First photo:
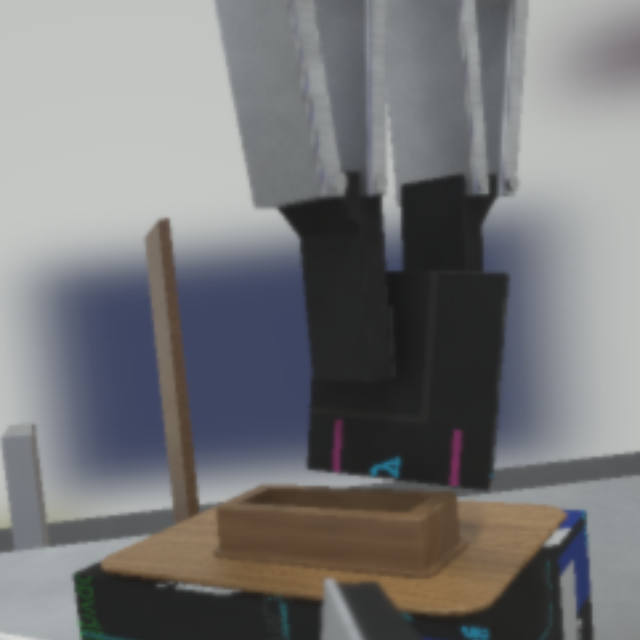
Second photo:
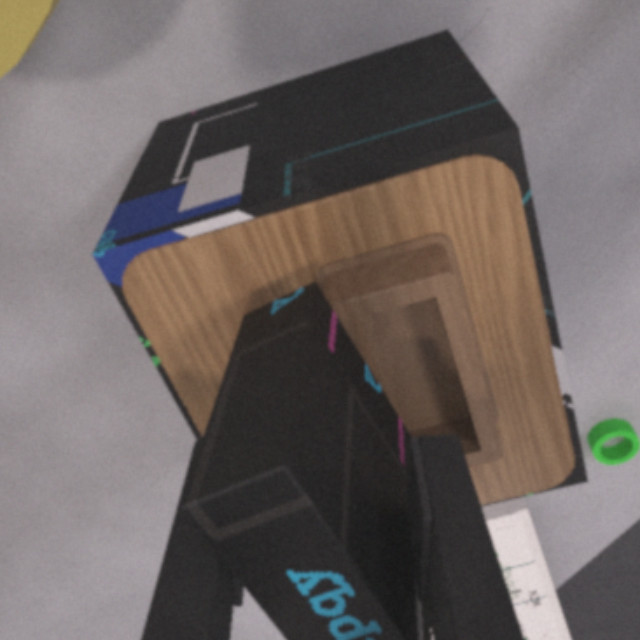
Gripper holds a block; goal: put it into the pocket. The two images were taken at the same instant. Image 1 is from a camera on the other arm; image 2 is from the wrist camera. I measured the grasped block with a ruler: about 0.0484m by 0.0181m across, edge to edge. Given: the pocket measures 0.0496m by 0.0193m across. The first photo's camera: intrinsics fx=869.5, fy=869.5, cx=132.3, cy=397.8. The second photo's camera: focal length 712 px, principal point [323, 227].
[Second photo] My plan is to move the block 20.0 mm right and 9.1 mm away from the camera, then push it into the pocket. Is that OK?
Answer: No. Tilt the block's back end 4° right and 7° away from the camera, pivoting on its leading end. Roll it 12° clockwise, as seen from its back end. Then make that move, and guide it straight in.
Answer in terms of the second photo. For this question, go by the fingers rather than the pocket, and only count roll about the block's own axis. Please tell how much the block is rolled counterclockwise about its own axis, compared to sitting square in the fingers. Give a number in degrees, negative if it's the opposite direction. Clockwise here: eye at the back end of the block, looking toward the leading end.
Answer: 28
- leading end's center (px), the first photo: [399, 474]
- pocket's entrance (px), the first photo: [332, 499]
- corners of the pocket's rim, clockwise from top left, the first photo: [237, 503], [269, 487], [433, 495], [407, 513]
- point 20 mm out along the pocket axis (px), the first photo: [325, 427]
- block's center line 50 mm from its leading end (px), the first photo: [410, 296]
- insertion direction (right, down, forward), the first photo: [0.11, 0.99, 0.10]
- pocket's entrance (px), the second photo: [421, 389]
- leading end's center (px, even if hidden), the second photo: [333, 380]
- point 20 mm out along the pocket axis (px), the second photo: [434, 453]
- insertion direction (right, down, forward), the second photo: [-0.02, -0.49, 0.87]
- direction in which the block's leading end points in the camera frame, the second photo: [0.07, -0.39, 0.92]
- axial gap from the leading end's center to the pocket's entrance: 3.5 mm
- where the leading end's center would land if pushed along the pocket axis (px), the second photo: [332, 370]
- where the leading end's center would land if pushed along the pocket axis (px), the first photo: [400, 486]
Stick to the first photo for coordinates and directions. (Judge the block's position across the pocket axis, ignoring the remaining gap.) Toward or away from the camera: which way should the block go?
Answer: Toward the camera
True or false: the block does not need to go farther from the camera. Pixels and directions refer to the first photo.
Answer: True
